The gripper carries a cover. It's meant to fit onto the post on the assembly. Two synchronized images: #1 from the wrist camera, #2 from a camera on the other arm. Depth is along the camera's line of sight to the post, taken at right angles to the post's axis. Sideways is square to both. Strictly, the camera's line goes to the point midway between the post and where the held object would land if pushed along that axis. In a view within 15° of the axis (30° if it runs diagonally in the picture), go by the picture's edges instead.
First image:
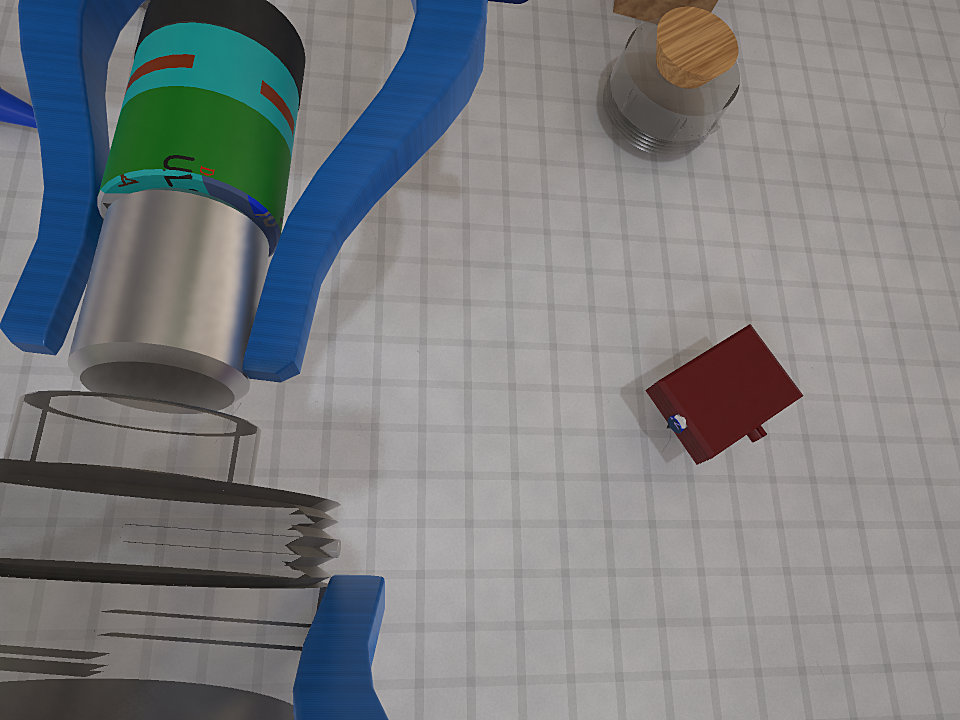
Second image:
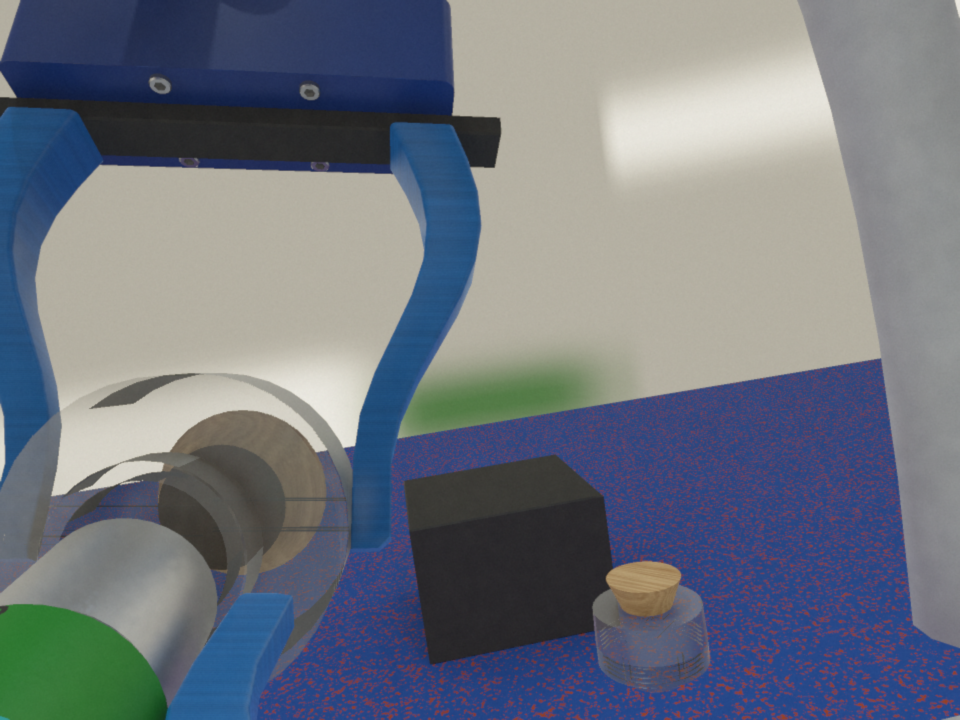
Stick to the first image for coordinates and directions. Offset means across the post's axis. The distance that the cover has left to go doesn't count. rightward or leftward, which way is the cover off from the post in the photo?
leftward

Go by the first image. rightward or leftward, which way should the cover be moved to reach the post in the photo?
rightward

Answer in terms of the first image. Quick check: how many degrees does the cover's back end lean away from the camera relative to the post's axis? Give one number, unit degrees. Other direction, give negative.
8.9

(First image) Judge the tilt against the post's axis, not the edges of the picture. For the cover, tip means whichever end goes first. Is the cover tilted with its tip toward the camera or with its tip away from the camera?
It's tilted 8.9° with its tip toward the camera.

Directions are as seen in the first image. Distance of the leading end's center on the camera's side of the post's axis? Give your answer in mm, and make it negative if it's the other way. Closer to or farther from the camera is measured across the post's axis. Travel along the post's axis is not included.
2

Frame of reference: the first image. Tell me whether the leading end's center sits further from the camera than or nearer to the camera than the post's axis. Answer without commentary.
Nearer

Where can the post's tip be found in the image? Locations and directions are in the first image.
[160, 390]

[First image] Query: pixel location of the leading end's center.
[147, 416]

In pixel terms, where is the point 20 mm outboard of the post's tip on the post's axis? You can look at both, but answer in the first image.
[133, 523]

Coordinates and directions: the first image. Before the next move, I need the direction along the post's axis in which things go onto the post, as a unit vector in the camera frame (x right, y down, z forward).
[0.00, -0.91, 0.41]

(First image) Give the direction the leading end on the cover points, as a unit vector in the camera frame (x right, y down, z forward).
[0.07, -0.96, 0.27]

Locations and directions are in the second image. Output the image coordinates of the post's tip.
[131, 595]

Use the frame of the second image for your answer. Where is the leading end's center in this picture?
[141, 564]

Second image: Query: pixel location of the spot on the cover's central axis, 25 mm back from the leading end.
[197, 524]

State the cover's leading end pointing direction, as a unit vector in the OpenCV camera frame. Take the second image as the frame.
[0.05, 0.02, -1.00]

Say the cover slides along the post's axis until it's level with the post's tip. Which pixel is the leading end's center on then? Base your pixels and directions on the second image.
[129, 579]

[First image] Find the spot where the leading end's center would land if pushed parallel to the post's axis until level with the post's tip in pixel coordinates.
[154, 384]

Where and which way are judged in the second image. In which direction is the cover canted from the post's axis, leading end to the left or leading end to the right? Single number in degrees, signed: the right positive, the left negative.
-8.0

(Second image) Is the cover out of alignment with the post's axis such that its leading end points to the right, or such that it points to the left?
Left
